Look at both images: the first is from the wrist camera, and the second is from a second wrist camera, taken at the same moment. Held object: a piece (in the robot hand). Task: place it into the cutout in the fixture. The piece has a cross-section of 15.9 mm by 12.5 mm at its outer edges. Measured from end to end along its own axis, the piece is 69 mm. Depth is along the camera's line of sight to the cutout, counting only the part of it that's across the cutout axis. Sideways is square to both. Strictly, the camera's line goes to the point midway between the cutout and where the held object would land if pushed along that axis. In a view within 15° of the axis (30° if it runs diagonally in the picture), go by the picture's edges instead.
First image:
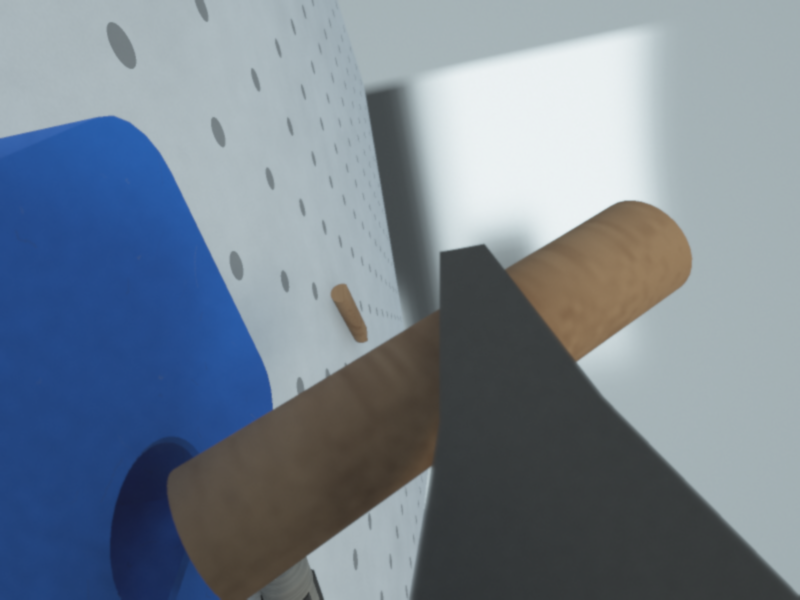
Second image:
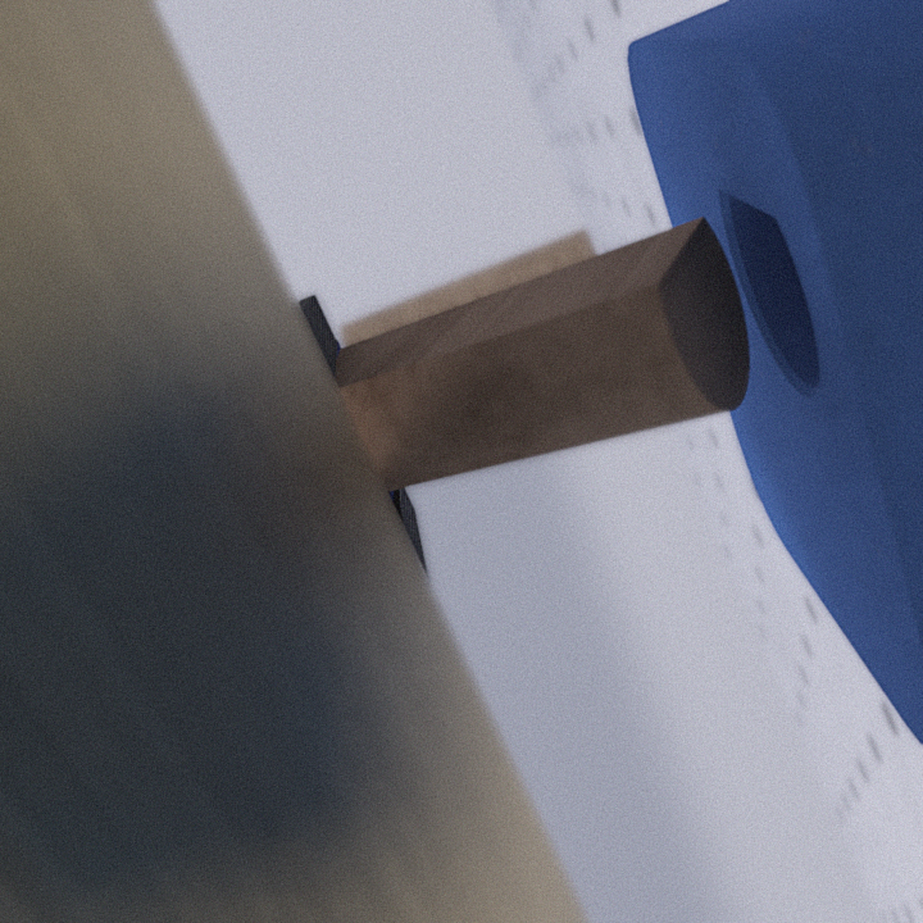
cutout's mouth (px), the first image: [170, 521]
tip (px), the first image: [208, 533]
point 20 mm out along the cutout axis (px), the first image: [341, 497]
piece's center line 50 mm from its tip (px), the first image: [546, 310]
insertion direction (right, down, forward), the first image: [-0.98, 0.17, 0.08]
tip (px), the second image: [705, 304]
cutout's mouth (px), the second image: [765, 278]
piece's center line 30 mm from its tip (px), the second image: [392, 400]
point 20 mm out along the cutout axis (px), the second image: [510, 376]
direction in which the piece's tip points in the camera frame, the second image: [0.79, -0.19, -0.58]
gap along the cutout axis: 4.9 mm
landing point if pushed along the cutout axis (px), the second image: [771, 278]
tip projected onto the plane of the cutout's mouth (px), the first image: [166, 539]
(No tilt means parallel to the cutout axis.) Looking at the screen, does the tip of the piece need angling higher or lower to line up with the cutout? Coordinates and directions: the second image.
Higher
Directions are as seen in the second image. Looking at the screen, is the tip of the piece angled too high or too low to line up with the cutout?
Too low
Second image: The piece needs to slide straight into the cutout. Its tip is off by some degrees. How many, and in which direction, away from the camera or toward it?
28 degrees, toward the camera.
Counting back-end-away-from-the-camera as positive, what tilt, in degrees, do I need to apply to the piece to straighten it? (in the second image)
-28 degrees
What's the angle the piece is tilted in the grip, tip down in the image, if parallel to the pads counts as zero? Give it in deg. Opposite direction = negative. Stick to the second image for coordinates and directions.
-5
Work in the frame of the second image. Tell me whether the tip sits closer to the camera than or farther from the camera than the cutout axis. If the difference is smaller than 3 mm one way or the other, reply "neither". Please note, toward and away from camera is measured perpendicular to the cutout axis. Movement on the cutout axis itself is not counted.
neither
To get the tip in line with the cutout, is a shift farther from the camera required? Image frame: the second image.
yes
